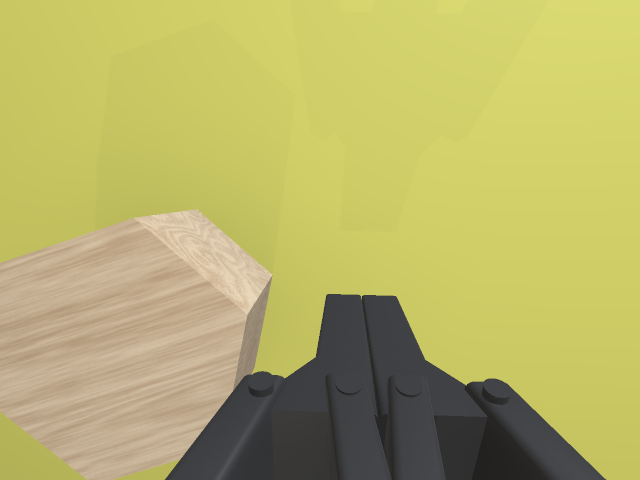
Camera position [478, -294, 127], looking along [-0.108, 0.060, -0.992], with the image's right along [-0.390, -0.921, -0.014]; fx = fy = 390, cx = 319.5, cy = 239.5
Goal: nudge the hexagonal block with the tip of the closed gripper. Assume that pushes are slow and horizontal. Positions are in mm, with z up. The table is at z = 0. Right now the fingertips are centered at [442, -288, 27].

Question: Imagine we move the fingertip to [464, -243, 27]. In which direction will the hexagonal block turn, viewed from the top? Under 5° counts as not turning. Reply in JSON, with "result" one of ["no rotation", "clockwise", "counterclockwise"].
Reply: {"result": "counterclockwise"}

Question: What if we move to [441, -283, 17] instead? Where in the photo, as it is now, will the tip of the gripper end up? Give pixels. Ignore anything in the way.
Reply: [338, 323]

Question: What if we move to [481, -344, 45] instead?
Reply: [551, 81]

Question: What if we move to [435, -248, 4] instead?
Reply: [248, 367]

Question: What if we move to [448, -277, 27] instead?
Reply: [311, 320]

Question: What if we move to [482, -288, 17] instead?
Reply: [302, 188]

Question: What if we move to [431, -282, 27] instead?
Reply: [352, 371]
